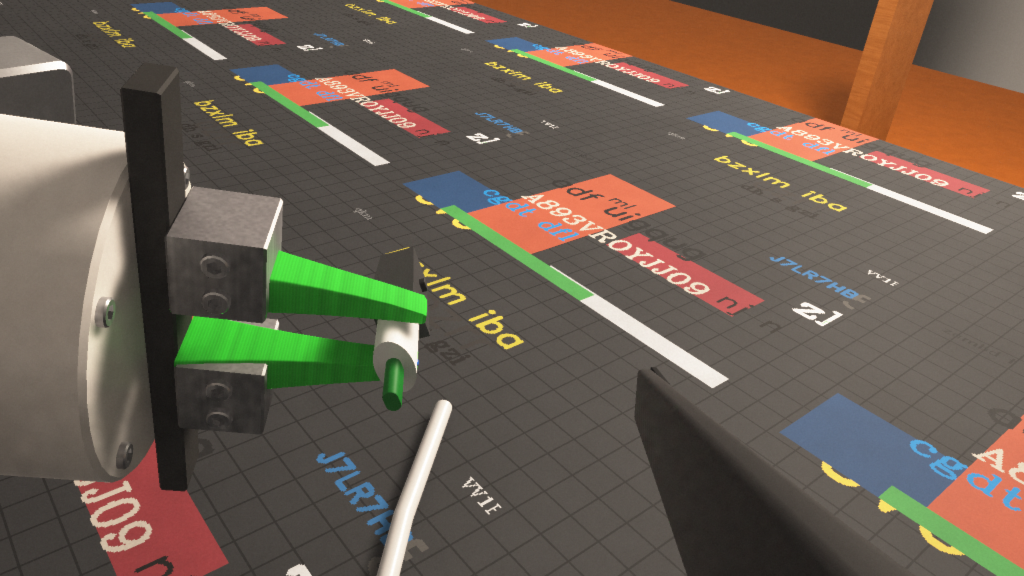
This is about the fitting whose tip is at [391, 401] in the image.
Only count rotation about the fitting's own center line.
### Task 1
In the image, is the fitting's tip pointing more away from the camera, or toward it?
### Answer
toward
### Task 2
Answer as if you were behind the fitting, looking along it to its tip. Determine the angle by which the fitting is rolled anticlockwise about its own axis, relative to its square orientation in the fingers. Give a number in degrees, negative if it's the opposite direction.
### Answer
-25
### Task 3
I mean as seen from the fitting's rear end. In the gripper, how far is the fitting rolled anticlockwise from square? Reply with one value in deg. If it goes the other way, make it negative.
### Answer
-25
